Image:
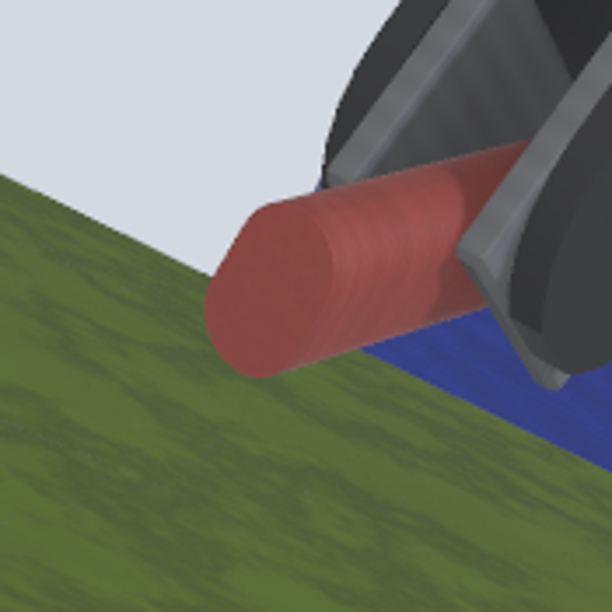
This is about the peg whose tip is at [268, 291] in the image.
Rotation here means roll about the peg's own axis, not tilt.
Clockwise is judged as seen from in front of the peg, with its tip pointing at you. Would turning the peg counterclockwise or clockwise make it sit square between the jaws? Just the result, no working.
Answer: Counterclockwise
